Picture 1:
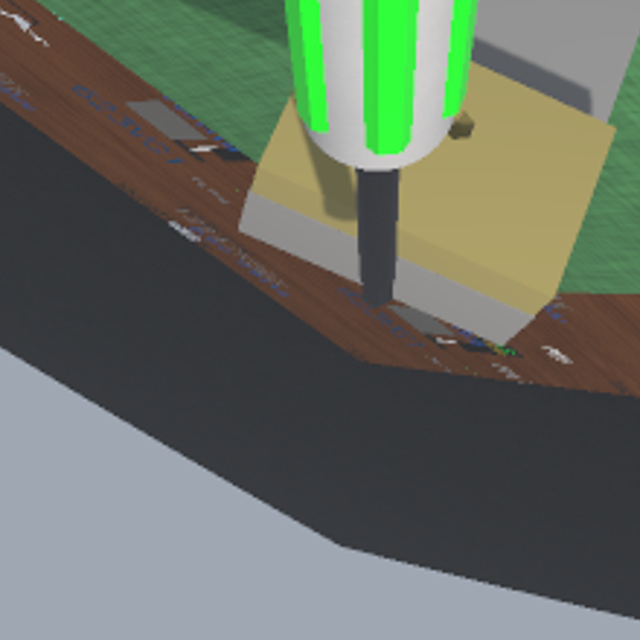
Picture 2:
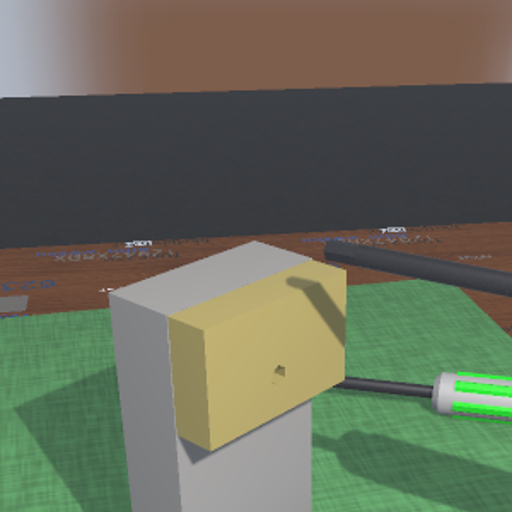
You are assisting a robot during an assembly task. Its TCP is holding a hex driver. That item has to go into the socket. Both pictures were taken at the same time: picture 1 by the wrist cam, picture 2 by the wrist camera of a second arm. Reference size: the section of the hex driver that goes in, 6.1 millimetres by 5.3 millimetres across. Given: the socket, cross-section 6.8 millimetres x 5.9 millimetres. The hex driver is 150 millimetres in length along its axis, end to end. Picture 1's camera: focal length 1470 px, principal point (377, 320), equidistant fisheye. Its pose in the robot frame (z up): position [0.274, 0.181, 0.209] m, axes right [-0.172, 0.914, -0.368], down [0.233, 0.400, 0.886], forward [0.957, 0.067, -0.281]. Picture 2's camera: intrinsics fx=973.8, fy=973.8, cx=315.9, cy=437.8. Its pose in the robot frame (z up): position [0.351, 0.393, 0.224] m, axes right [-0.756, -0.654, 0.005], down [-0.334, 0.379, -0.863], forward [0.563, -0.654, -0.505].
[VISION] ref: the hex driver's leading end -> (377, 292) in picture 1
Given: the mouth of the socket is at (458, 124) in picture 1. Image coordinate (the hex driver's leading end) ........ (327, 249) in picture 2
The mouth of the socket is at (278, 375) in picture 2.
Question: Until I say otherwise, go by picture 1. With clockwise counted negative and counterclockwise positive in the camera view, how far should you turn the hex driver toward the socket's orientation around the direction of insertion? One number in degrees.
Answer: -22°
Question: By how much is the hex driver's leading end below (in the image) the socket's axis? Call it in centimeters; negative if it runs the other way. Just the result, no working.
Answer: +3.88
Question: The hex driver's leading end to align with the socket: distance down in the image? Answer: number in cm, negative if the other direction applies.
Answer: -3.88
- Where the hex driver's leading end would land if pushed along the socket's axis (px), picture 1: (362, 314)
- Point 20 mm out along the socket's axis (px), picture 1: (483, 85)
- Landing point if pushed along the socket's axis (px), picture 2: (283, 236)
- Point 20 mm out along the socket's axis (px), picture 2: (328, 395)
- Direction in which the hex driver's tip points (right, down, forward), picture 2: [-0.86, -0.25, 0.44]
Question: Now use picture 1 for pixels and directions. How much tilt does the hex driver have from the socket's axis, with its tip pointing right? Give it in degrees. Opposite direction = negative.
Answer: +10
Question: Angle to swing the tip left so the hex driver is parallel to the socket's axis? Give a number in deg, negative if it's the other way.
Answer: +10
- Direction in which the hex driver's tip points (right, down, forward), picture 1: [0.00, 0.30, 0.96]
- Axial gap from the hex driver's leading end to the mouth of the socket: 1.65 cm
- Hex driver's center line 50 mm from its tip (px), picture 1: (377, 181)
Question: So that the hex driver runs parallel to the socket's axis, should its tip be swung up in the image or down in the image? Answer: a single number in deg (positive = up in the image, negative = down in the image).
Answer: +4
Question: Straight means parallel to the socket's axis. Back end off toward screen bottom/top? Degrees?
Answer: Toward screen top, 4°
